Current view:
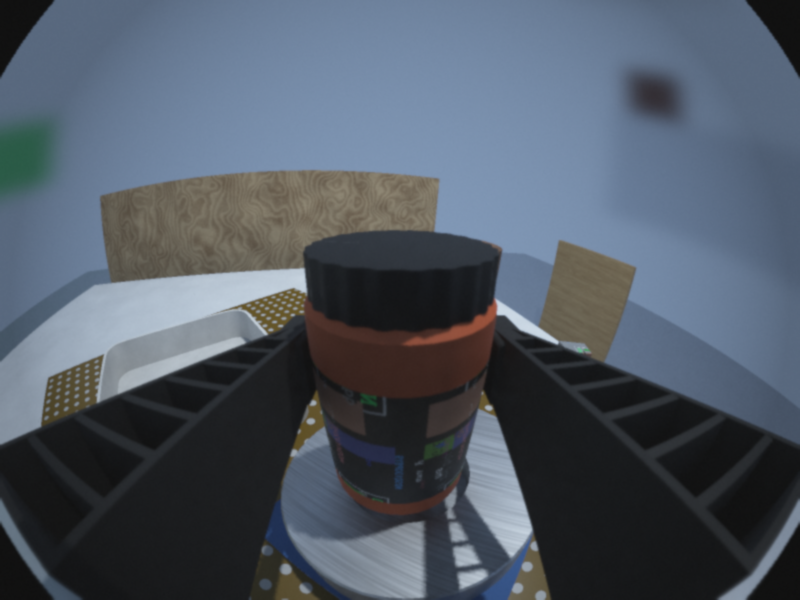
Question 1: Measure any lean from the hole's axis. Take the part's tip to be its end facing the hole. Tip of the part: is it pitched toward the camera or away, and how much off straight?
Away, 6°

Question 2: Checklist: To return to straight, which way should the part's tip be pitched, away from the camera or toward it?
The tip should be pitched 6° toward the camera.

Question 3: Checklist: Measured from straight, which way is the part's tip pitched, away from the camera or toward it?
The tip is pitched 6° away from the camera.

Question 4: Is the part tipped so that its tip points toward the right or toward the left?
Its tip points toward the left.

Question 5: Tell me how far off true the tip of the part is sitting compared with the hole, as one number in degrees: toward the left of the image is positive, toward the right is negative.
5°

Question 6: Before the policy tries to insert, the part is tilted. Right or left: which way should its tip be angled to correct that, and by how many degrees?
Right, 5 degrees

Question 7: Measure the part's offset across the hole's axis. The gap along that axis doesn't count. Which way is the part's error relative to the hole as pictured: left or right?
Left

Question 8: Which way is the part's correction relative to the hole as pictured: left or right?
Right

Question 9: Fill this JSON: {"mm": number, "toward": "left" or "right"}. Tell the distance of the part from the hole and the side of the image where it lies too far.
{"mm": 3.3, "toward": "left"}
